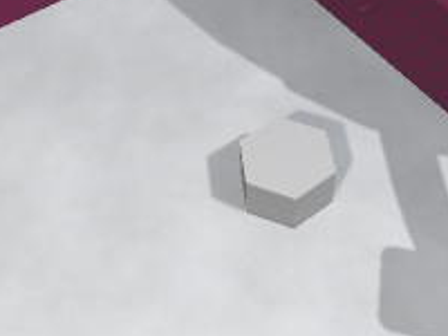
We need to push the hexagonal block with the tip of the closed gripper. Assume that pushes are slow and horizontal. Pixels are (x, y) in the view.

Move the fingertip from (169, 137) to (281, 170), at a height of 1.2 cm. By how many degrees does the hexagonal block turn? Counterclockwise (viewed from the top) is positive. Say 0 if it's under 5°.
0
